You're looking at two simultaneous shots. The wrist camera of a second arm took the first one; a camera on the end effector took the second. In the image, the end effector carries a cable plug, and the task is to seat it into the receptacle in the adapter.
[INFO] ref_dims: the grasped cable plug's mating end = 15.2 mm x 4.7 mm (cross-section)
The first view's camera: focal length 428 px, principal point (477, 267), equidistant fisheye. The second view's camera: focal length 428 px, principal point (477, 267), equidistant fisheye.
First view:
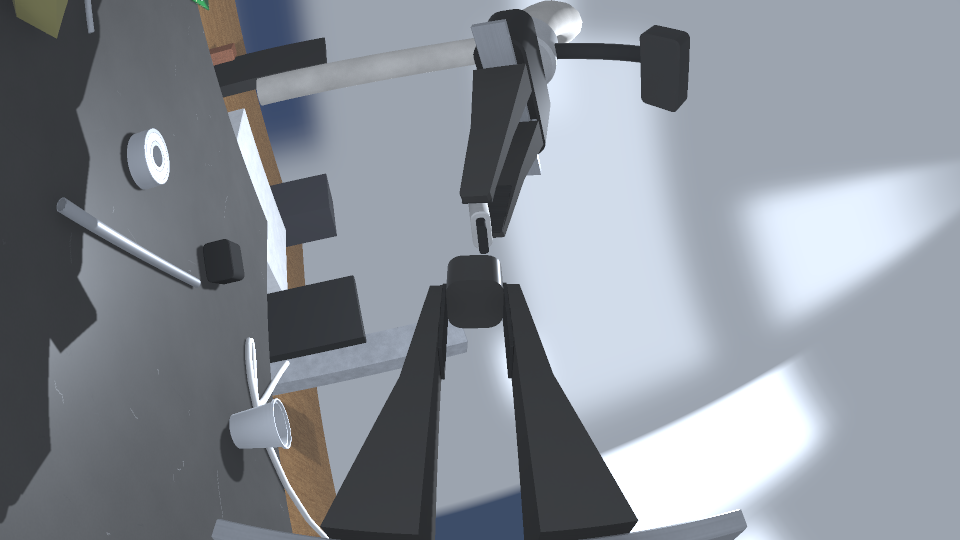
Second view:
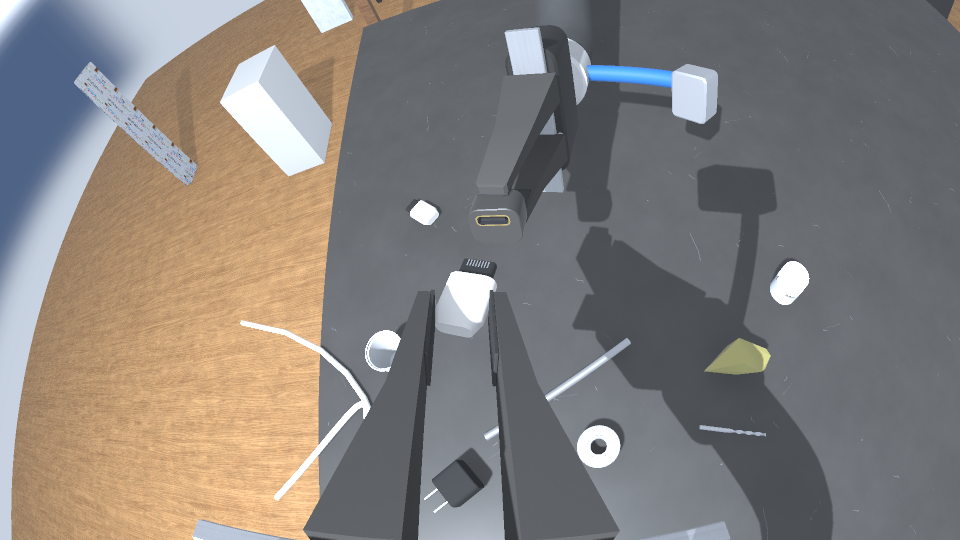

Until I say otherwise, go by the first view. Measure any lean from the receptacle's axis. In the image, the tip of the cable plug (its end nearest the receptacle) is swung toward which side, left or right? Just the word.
right

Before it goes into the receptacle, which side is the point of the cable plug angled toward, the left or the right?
It's angled toward the right.

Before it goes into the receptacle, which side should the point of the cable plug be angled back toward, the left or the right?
It should be angled back toward the left.

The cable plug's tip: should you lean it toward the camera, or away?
away
